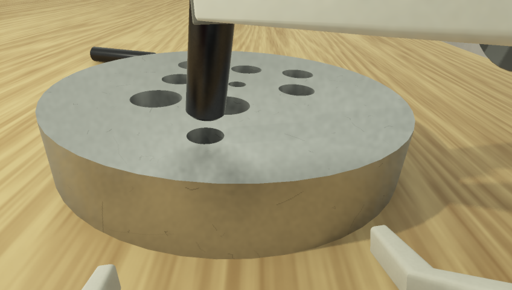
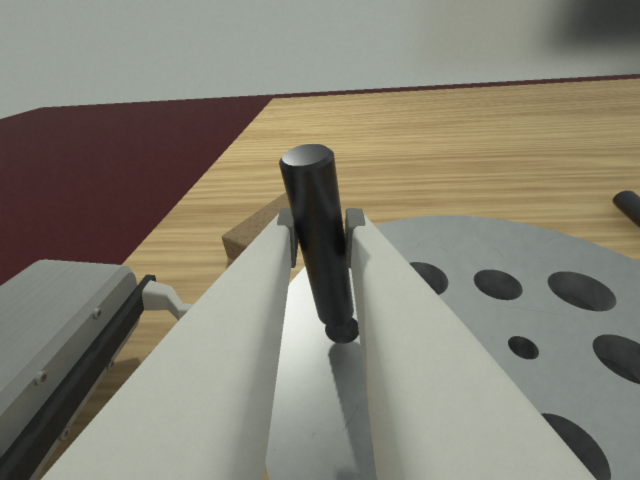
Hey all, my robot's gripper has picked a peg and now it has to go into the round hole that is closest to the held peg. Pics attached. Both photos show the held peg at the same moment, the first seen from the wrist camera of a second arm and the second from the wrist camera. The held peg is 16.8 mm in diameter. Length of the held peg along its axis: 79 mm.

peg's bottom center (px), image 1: (205, 113)
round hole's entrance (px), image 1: (205, 135)
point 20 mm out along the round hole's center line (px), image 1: (204, 93)
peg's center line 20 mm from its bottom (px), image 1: (208, 68)
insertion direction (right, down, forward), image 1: [-0.05, 0.88, 0.47]
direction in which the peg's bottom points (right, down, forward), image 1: [-0.15, 0.84, 0.53]
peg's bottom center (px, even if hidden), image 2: (335, 312)
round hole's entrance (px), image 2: (342, 328)
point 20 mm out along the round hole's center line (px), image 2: (341, 299)
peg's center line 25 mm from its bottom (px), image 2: (328, 276)
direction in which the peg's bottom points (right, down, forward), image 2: [0.14, 0.76, 0.64]
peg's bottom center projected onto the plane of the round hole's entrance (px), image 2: (336, 329)
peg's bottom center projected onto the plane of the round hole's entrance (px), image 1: (205, 138)
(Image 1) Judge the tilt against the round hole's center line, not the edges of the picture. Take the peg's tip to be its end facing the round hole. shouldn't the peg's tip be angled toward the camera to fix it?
yes
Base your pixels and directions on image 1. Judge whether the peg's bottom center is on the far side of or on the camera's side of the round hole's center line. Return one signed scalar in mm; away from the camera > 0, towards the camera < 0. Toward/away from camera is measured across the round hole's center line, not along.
-2.8
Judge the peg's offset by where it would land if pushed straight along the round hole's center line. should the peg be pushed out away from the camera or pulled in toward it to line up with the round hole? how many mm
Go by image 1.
pushed out away from the camera, 2.8 mm
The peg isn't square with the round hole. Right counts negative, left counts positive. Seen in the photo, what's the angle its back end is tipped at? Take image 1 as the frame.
-5°
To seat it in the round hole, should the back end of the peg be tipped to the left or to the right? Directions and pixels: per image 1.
left
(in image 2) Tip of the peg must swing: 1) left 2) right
1
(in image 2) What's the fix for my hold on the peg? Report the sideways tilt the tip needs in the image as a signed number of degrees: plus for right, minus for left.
-5°
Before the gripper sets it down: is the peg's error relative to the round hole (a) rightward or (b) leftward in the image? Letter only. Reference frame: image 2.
b
